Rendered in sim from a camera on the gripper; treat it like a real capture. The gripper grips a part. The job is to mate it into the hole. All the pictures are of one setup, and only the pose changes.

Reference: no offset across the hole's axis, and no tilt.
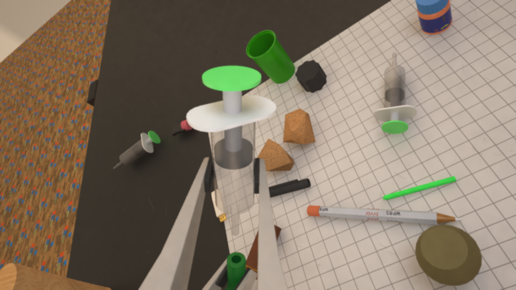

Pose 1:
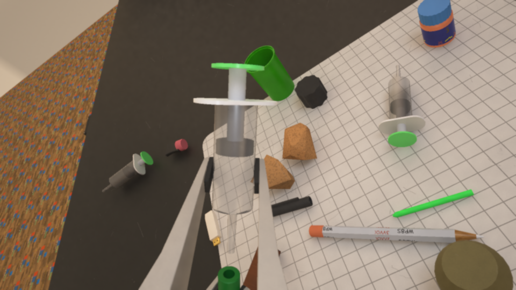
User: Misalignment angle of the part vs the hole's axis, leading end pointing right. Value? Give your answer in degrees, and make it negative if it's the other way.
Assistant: -3

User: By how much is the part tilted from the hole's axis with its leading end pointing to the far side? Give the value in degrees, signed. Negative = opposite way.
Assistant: -16
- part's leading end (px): (230, 252)

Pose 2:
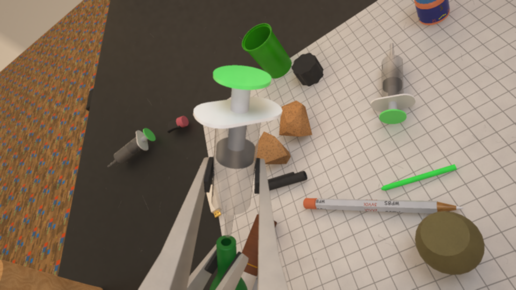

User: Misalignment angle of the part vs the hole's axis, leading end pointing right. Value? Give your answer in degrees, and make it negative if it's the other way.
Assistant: -5
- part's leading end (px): (228, 234)

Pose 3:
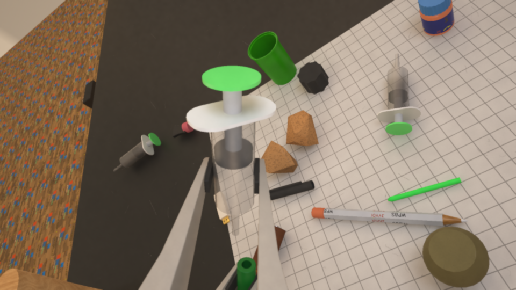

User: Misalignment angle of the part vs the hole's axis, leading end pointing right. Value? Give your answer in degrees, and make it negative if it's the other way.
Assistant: 0

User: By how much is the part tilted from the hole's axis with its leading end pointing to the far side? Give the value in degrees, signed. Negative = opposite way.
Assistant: 0
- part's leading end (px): (235, 233)

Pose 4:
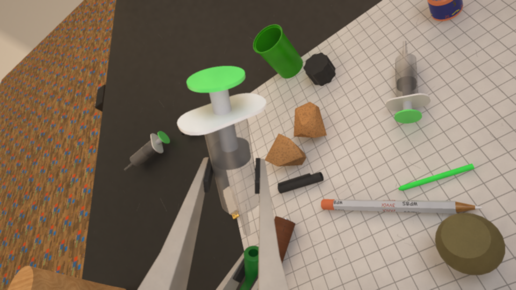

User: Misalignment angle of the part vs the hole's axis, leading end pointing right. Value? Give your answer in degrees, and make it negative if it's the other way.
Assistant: 6
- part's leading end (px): (247, 232)

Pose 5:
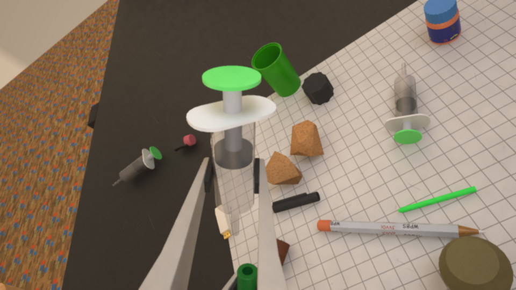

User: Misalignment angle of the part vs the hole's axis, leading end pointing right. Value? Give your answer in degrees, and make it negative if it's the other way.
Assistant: 0

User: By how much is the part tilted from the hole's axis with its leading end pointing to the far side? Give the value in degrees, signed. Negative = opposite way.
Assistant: 4
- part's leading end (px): (235, 233)

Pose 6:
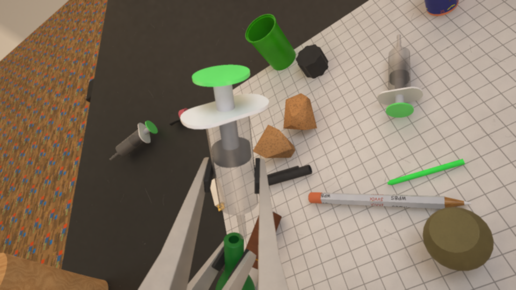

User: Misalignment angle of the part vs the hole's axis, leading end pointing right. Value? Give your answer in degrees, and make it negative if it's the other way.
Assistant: 6

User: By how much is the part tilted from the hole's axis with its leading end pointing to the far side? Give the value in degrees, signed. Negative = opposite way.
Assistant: -4
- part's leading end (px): (243, 236)
